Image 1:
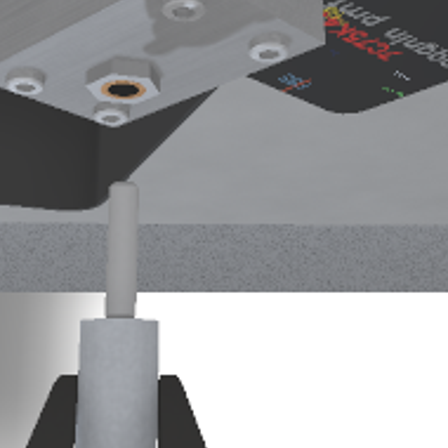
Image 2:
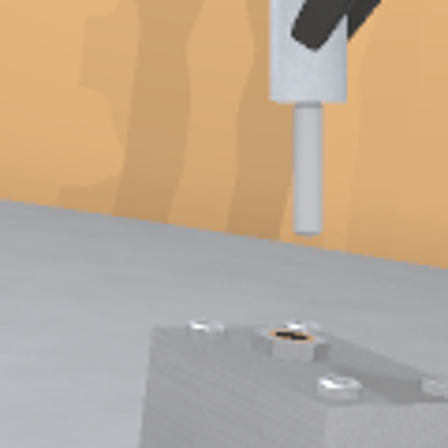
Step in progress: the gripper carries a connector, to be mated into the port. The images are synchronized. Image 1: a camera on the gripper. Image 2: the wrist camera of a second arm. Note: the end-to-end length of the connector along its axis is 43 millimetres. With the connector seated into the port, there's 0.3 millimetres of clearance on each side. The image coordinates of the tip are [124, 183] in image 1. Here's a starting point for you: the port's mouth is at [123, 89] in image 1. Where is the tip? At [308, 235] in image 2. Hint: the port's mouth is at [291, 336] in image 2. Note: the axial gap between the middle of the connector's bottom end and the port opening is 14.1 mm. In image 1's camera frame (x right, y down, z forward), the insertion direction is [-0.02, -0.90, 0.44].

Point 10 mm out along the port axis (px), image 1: [121, 155]
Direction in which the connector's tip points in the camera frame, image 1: [0.00, -0.95, 0.33]
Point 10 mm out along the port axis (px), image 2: [301, 264]
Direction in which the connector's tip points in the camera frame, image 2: [0.01, 0.97, 0.23]
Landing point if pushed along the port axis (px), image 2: [294, 337]
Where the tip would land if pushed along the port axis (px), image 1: [127, 88]
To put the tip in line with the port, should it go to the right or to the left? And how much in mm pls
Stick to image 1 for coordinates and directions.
Left, 1 mm
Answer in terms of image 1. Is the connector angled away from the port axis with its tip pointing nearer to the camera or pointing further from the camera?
Nearer
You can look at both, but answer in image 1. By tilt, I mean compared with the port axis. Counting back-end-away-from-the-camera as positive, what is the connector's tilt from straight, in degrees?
7 degrees
